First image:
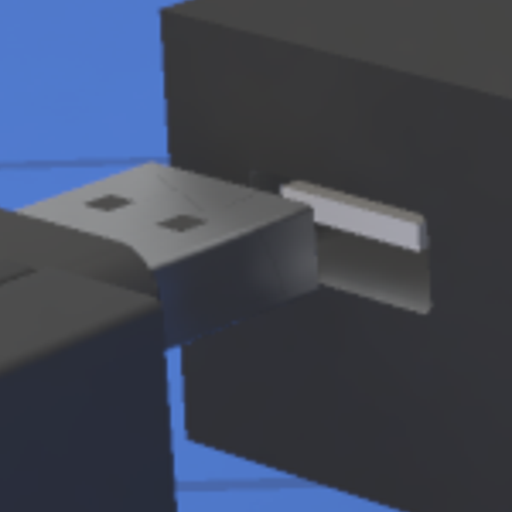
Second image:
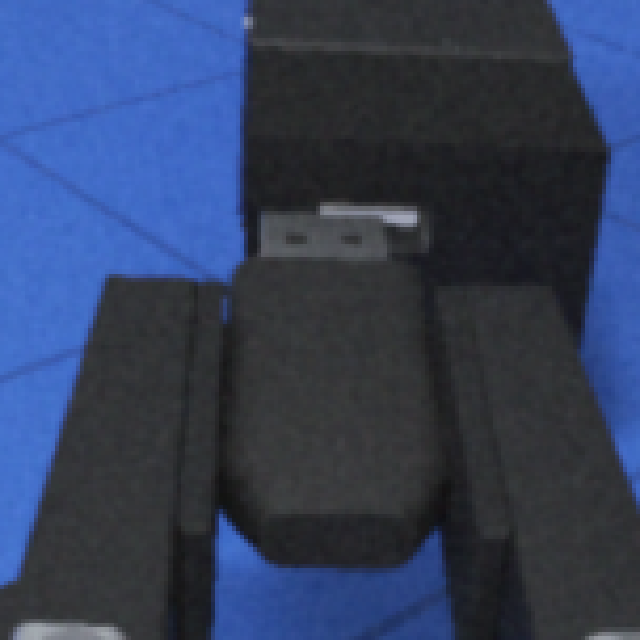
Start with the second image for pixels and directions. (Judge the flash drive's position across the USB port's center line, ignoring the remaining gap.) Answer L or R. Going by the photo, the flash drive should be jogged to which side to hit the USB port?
R
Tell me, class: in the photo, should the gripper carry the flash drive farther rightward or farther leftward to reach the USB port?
It should carry it farther rightward.
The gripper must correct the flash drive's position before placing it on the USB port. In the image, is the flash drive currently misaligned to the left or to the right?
To the left
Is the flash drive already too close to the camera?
Yes
